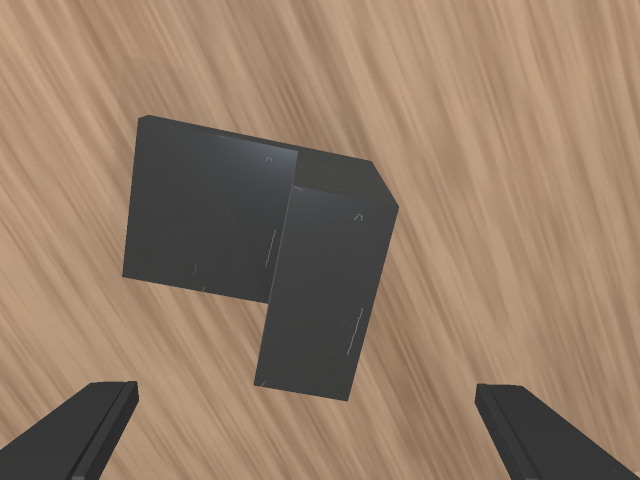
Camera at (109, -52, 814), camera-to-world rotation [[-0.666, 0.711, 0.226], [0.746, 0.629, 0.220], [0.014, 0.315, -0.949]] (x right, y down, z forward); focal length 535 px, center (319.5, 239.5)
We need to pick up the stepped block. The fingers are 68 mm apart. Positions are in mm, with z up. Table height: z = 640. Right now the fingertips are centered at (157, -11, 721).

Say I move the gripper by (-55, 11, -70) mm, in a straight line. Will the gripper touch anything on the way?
Yes.
